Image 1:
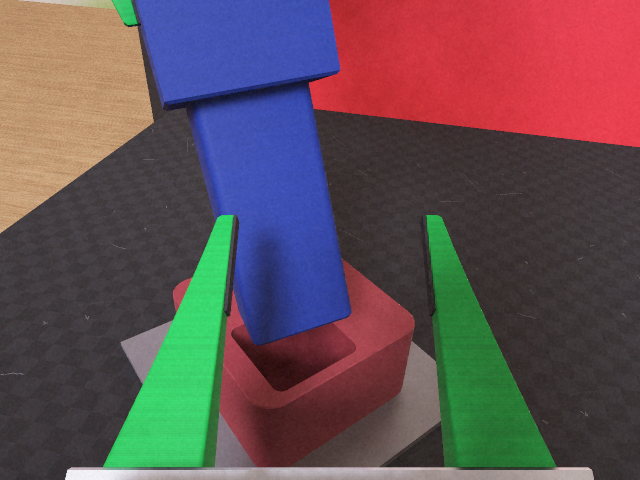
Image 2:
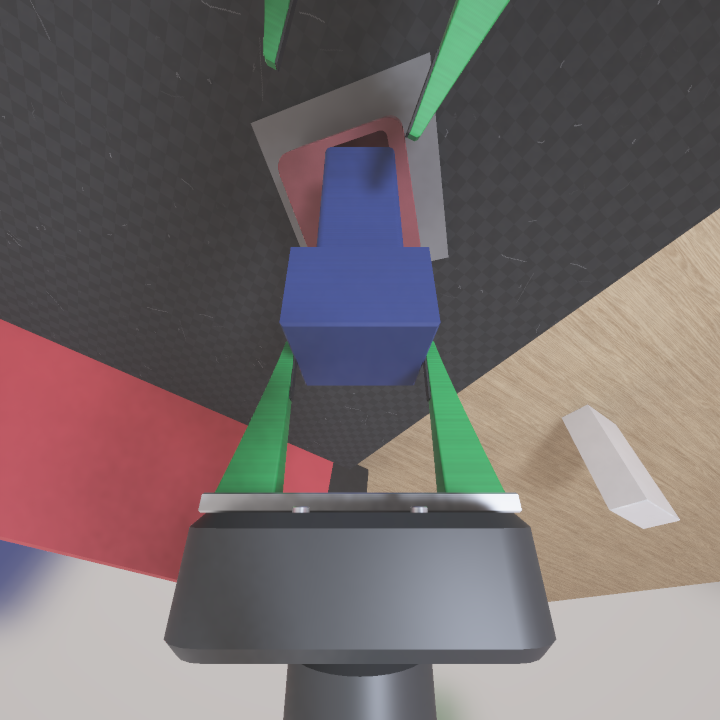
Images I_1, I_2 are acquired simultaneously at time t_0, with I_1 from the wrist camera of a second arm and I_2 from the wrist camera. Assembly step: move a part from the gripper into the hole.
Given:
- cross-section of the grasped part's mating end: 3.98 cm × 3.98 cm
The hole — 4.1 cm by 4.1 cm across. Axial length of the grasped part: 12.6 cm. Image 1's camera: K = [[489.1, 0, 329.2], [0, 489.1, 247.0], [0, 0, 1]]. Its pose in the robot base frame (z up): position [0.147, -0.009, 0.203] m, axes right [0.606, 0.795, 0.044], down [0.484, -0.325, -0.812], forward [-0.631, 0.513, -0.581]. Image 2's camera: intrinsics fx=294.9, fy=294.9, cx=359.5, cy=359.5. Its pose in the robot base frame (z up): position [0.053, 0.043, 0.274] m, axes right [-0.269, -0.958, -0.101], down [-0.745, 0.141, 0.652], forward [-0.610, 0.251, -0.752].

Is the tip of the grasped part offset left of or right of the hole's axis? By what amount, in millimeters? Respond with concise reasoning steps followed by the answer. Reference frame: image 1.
Tip at (293, 314), hole at (293, 340)
Gap along the axis ≈ 15.1 mm
Pushed straight in, it lands at (293, 340)
Its miss has a component of 0.0 px left
Scale that way ≈ 2.33 px/mm
Offset = 0.0 / 2.33 = 0.0 mm
Final answer: 0.0 mm
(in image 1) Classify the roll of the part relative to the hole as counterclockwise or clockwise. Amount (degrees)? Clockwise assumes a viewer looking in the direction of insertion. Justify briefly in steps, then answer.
Across its tip, its midline runs from (248, 328) to (335, 300)
Matched to the hole, that would run from (253, 332) to (329, 297)
So it's rolled about 17° clockwise
Final answer: clockwise, 17°
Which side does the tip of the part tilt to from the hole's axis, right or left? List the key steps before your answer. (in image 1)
Tip at (293, 314)
50 mm back along its center line: (266, 196)
If it were straight, that would be at (293, 210)
The difference has a component of 28.0 px left
At about 2.74 px/mm, that's 28.0 / 2.74 = 10.2 mm
Its back end leans asin(10.2 / 50) = 12° that way, so its tip points right
Final answer: right
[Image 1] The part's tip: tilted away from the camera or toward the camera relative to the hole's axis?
toward
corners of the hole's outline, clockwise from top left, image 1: (227, 331), (304, 296), (360, 348), (278, 395)
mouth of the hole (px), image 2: (362, 176)
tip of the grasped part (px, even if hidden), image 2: (359, 181)
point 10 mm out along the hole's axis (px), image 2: (360, 179)
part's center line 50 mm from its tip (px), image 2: (359, 236)
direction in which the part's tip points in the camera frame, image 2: [0.00, -0.89, 0.46]
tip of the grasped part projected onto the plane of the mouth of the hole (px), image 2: (362, 176)
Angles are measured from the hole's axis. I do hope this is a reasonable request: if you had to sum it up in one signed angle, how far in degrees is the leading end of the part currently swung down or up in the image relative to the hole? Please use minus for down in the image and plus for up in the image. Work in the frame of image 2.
+22°
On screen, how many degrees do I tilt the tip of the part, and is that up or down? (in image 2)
22°, down
